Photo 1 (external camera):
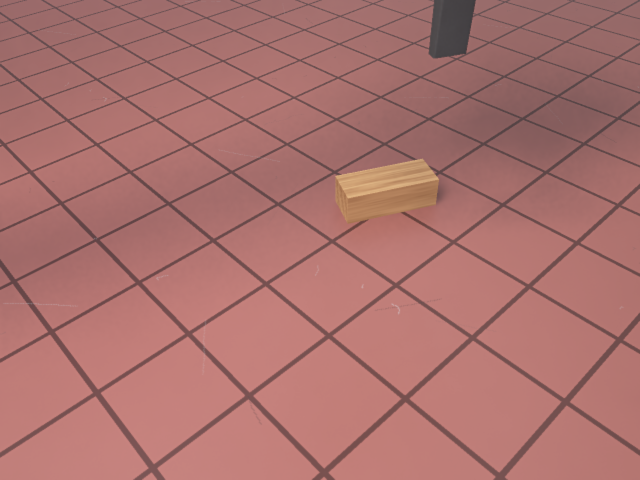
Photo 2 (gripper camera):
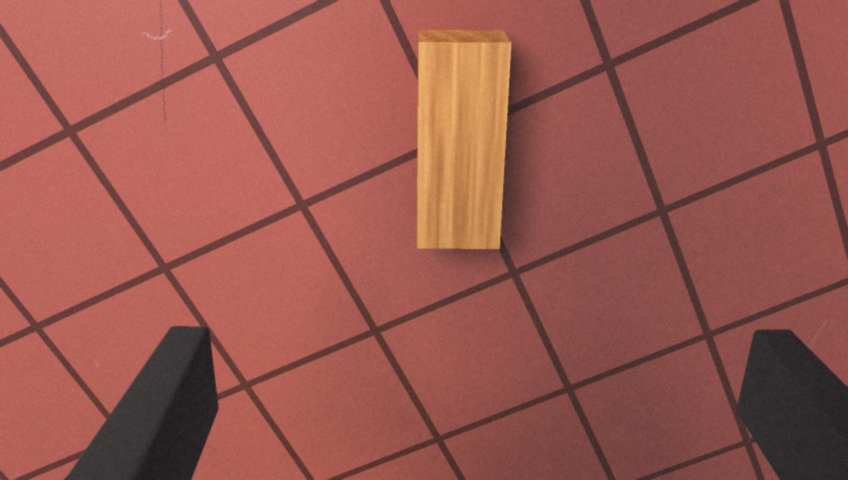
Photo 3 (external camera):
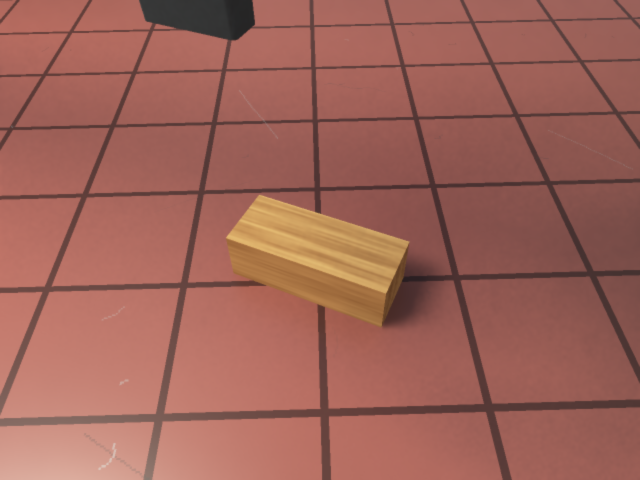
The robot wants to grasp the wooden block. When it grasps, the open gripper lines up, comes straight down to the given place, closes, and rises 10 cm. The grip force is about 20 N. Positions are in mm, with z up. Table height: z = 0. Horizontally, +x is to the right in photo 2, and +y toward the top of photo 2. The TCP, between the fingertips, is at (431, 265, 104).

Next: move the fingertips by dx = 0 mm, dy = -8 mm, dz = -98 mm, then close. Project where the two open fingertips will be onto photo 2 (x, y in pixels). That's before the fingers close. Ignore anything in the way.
(307, 182) and (589, 185)

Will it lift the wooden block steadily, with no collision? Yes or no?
Yes

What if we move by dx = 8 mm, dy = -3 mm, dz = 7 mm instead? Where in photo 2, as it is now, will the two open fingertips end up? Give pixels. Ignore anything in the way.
(263, 419) and (821, 421)
